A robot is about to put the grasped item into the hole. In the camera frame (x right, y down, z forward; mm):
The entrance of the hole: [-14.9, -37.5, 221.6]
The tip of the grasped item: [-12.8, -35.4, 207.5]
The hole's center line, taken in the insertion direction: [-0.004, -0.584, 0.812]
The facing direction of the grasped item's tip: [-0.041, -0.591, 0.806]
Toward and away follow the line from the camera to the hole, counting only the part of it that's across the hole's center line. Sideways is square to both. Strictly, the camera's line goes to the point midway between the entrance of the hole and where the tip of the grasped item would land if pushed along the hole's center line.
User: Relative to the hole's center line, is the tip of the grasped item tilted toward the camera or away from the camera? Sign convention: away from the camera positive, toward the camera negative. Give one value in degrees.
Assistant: 0

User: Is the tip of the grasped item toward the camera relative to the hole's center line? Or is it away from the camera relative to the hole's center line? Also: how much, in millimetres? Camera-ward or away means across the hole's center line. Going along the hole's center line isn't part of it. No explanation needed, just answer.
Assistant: toward, 7 mm

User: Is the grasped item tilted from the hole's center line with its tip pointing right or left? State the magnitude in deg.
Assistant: left, 2°
